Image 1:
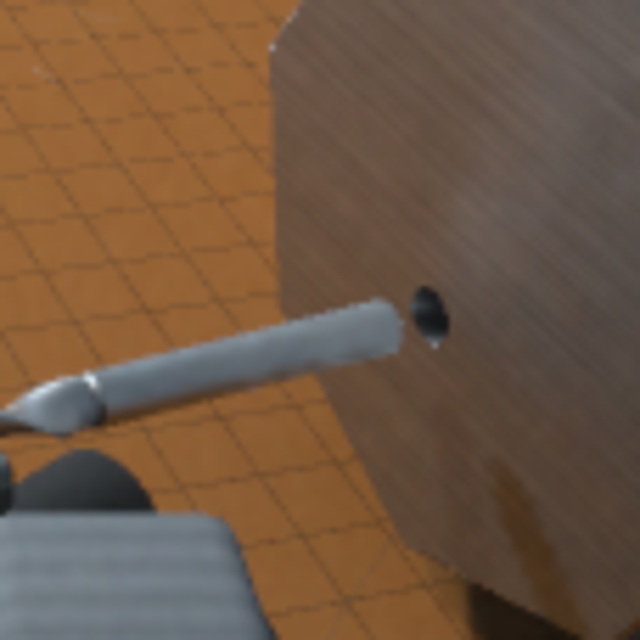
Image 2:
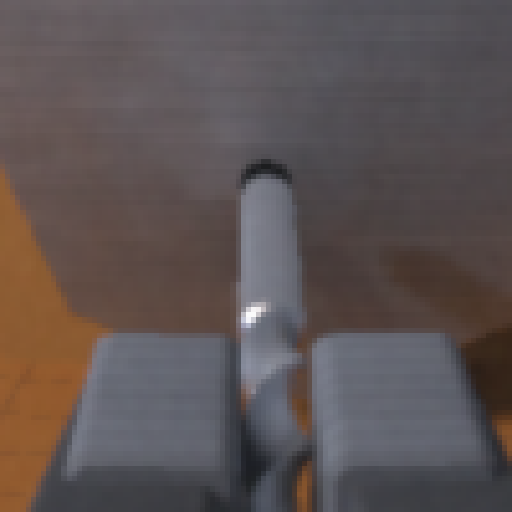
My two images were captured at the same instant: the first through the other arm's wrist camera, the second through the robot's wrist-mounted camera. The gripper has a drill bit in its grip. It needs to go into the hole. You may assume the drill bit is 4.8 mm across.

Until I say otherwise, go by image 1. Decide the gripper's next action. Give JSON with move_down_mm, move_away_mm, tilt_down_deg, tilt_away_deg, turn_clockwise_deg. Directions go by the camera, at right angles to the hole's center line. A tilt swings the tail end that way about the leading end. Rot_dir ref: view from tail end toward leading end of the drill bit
{"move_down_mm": 0.0, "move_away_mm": 0.0, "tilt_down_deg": 0, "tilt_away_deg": 0, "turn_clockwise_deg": 0}
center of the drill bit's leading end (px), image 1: (388, 325)
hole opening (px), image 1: (429, 315)
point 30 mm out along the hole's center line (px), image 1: (147, 386)
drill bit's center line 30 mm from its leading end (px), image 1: (100, 399)
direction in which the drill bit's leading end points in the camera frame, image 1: [0.89, -0.14, 0.44]
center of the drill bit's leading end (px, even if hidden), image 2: (266, 199)
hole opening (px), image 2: (265, 185)
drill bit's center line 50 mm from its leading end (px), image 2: (277, 463)
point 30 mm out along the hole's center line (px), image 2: (270, 303)
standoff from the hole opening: 4.6 mm
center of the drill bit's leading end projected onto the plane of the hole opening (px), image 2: (265, 184)
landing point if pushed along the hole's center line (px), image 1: (429, 315)
